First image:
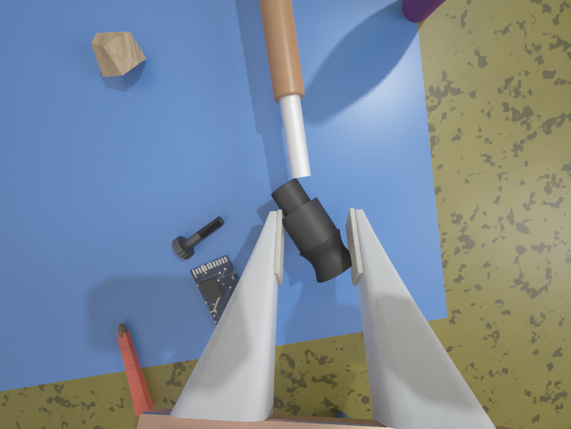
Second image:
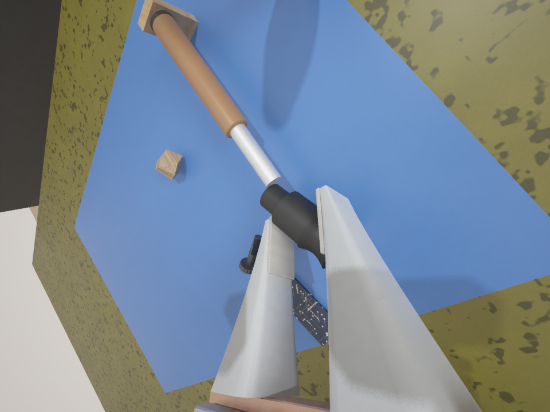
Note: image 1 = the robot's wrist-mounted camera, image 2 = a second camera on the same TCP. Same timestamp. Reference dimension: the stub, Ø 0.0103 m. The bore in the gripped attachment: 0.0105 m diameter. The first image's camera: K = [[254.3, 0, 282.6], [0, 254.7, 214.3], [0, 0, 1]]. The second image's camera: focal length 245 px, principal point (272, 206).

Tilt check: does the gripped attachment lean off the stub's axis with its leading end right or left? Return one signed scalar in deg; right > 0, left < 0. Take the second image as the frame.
-15
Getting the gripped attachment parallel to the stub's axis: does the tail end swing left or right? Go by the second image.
Left
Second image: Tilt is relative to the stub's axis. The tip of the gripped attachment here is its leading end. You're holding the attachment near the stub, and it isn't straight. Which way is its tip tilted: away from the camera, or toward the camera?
away
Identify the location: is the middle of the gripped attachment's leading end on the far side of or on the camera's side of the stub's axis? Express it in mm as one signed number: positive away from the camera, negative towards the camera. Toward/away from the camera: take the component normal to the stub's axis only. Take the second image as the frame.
8
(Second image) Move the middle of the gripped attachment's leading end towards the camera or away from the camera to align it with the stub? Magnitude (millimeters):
Towards, 8 mm
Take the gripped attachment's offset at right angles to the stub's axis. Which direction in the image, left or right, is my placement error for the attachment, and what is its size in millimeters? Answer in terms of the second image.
Left, 6 mm
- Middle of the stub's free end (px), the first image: (300, 177)
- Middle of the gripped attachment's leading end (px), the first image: (283, 186)
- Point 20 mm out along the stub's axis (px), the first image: (306, 215)
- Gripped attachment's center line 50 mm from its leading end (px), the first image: (335, 267)
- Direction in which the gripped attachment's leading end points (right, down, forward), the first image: [-0.54, -0.84, 0.04]
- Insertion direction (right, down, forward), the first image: [-0.16, -0.98, -0.13]
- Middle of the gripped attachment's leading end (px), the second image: (269, 195)
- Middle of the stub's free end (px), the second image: (273, 182)
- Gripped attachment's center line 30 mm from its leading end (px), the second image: (307, 224)
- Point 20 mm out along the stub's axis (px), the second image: (294, 210)
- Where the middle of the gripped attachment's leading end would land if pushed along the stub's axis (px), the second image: (266, 190)
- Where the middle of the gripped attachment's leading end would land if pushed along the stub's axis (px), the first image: (282, 180)
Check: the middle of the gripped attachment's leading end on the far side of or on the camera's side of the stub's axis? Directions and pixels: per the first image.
Far side
